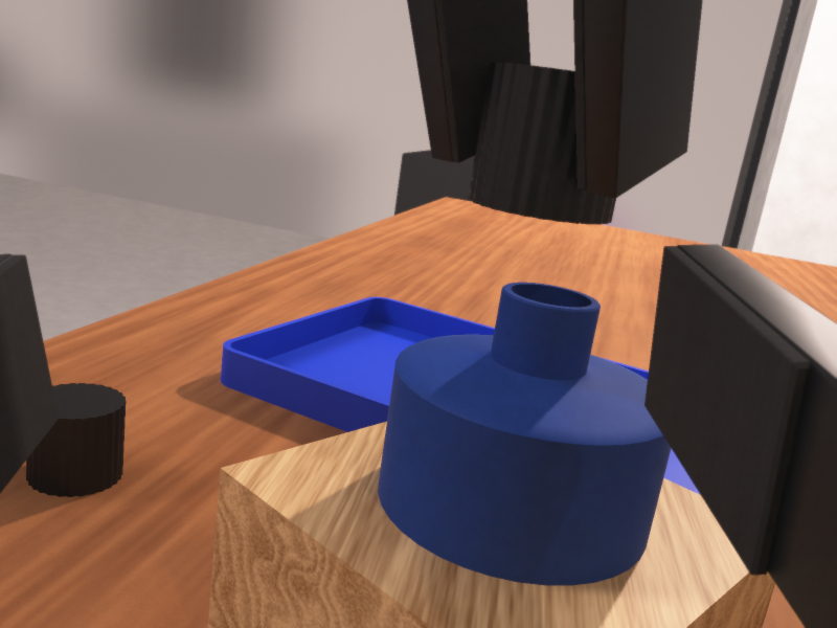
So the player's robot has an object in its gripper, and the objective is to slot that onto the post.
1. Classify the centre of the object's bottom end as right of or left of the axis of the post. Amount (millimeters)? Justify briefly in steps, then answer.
Leading end at [539, 209], post at [551, 295]
Gap along the axis ≈ 14.5 mm
Pushed straight on, it lands at [524, 290]
Its miss has a component of 27.4 px left
Scale that way ≈ 5.71 px/mm
Offset = 27.4 / 5.71 = 4.8 mm
So: left, 4.8 mm
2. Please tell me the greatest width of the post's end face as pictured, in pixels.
100 px
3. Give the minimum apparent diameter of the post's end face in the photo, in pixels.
22 px
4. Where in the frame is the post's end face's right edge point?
[600, 304]
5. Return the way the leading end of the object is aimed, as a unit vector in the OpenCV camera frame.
[-0.14, 0.95, 0.27]
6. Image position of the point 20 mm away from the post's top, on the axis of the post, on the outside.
[573, 182]
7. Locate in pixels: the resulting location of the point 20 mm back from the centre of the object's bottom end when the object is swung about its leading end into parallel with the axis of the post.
[561, 89]
